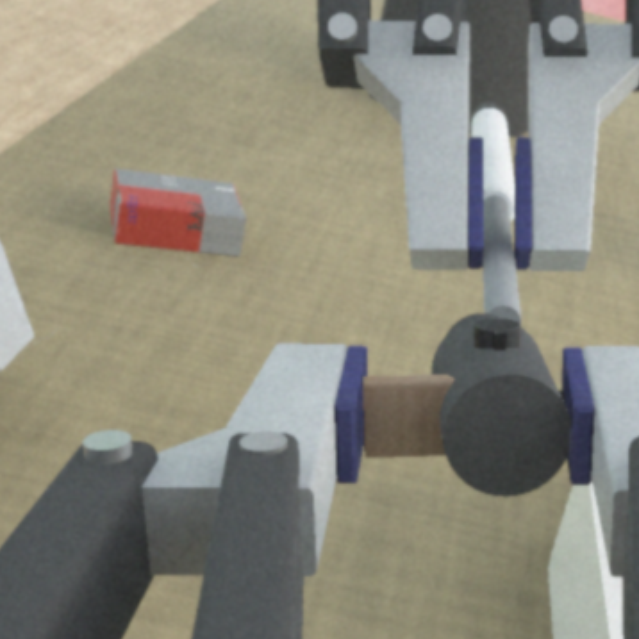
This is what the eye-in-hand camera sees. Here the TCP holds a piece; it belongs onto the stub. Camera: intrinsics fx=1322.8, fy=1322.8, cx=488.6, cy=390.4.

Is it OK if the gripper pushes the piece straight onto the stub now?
Not yet. Swing the piece's rear end 5° left and 4° away from the camera, pivoting on its leading end. Shift the piece 3.3 mm right and 2.1 mm towards the camera. Then push it straight on.
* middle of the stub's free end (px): [502, 322]
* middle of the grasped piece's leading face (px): [480, 349]
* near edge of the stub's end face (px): [502, 305]
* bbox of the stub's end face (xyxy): [484, 305, 521, 340]
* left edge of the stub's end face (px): [484, 323]
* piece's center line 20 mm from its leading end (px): [495, 396]
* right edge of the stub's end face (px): [521, 322]
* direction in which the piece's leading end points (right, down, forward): [-0.10, -0.32, 0.94]
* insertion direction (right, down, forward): [-0.01, -0.38, 0.92]
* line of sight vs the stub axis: 20°
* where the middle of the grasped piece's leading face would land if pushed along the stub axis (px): [480, 338]
